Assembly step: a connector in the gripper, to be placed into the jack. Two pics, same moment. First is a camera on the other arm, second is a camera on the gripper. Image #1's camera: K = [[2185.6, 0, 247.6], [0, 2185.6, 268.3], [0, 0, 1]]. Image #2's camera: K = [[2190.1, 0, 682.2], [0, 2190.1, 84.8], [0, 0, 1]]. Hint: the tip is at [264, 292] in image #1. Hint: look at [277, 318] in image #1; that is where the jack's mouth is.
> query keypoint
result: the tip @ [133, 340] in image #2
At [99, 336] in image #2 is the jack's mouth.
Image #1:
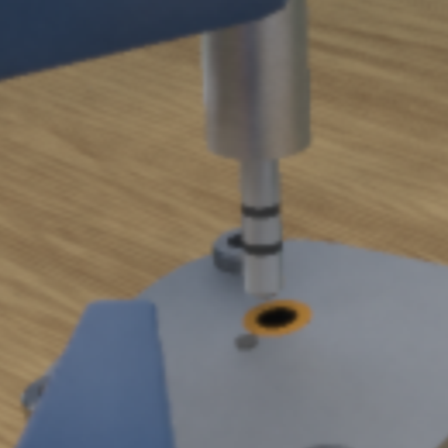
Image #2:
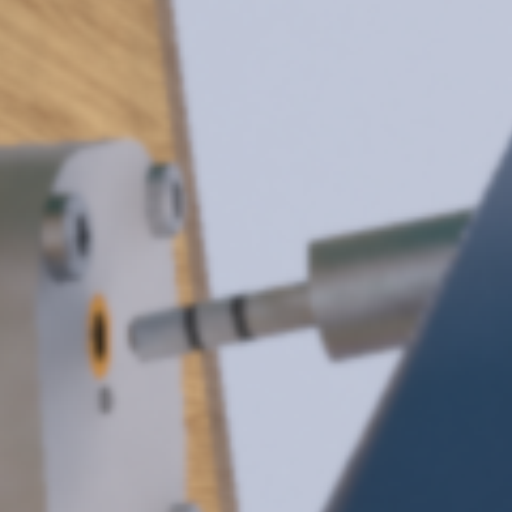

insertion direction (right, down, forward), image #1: [0.14, 0.87, 0.48]
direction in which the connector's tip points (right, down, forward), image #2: [-0.98, 0.20, 0.00]
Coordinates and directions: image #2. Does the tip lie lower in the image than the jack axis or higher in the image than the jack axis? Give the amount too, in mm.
lower, 0.4 mm
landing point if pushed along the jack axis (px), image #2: [96, 342]
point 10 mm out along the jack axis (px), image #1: [261, 219]
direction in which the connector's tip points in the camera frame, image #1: [0.04, 0.93, 0.38]
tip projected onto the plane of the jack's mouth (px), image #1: [268, 318]
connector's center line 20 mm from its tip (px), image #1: [256, 76]
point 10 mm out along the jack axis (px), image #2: [236, 329]
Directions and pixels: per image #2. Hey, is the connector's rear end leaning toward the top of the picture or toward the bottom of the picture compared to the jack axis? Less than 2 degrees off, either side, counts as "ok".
up
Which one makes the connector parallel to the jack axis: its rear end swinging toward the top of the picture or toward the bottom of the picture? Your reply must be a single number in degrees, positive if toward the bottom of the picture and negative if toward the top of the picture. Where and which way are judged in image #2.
9
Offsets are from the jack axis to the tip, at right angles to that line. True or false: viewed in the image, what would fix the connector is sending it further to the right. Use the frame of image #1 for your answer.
True
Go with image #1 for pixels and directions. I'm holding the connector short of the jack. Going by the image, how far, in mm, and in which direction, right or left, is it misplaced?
0.8 mm, left
